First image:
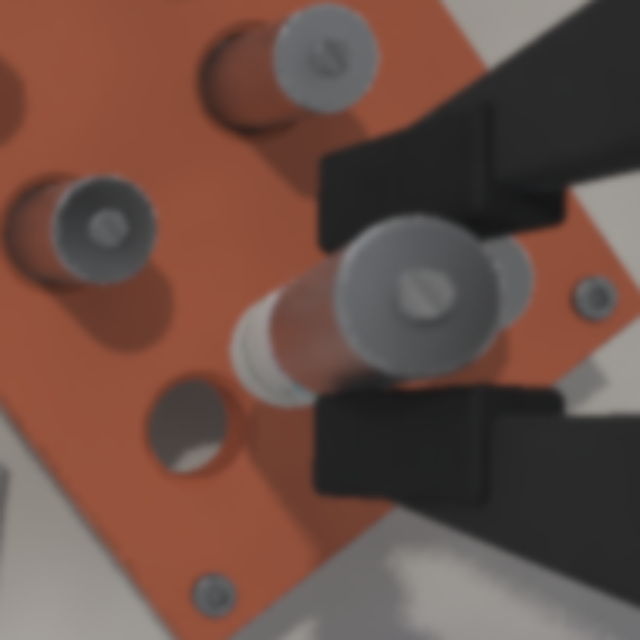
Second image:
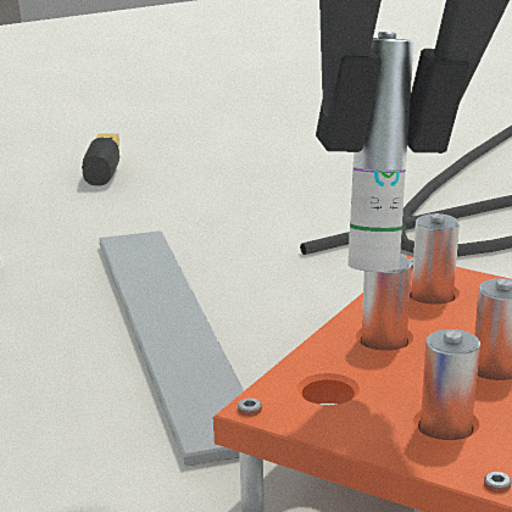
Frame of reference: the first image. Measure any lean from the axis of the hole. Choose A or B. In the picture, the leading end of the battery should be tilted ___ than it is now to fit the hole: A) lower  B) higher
B
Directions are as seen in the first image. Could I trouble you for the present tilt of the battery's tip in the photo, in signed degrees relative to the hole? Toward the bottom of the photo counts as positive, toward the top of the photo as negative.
+5°
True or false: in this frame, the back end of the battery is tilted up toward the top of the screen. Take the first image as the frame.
True
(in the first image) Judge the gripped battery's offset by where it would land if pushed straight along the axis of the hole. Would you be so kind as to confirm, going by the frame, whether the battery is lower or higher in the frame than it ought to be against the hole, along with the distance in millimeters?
Higher, 9.8 mm
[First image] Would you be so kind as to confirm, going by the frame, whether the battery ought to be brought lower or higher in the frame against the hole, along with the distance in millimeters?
Lower, 9.8 mm
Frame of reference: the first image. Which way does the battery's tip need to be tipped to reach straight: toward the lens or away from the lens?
Toward the lens, by 14°.
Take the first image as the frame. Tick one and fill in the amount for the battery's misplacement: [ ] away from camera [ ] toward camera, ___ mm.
Toward camera, 3.4 mm
